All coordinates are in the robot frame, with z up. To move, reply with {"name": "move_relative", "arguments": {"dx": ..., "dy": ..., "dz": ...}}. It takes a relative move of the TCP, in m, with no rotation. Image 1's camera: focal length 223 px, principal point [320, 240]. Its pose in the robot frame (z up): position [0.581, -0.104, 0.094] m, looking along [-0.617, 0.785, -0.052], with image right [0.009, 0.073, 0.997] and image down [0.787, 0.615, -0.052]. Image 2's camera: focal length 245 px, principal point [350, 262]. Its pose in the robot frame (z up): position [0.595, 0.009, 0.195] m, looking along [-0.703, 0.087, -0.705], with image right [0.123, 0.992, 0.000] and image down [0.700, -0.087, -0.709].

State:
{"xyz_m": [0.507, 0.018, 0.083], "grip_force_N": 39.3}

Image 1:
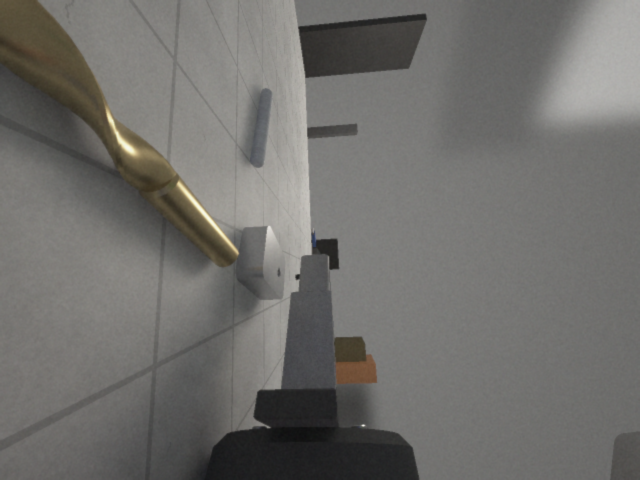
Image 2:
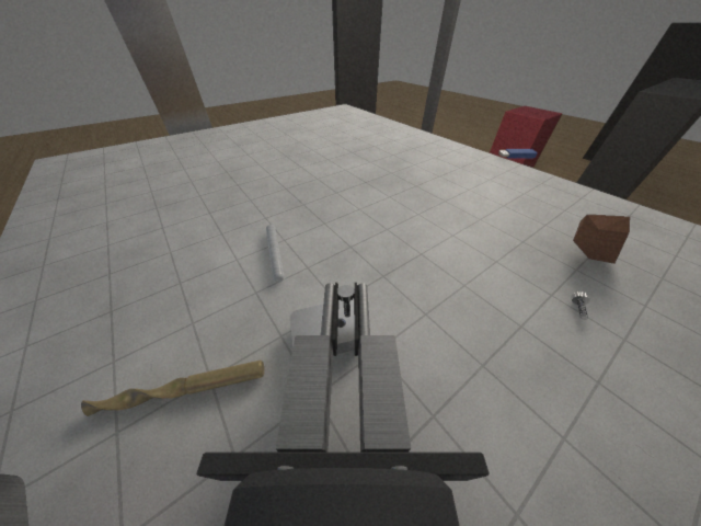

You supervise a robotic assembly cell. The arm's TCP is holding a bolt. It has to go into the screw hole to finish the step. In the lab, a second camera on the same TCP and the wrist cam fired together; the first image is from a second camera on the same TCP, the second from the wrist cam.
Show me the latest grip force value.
39.3 N
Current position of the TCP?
[0.507, 0.018, 0.083]
